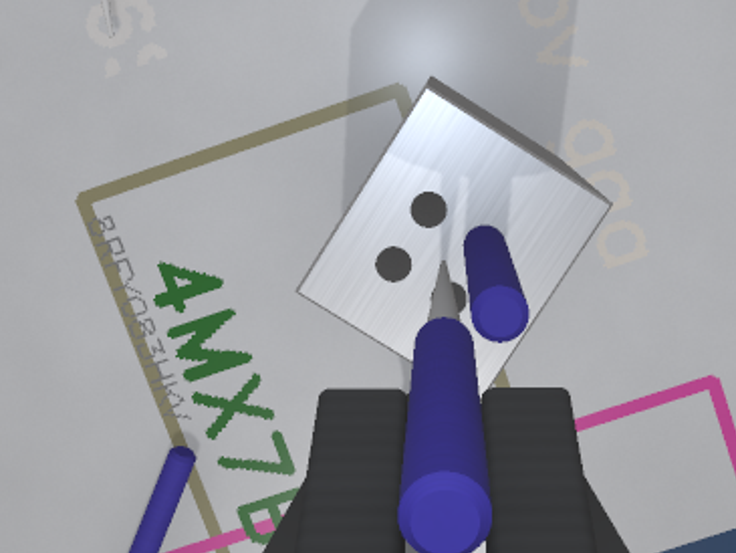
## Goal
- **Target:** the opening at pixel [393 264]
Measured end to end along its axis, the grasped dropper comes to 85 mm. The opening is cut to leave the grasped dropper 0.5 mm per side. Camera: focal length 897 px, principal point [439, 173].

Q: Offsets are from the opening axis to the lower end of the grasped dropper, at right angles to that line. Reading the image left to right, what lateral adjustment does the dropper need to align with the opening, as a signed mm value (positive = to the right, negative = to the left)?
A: -8.5 mm
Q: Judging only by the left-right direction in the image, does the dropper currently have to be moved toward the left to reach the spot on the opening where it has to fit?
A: Yes
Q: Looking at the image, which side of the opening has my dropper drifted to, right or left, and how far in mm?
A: Right, 8.5 mm
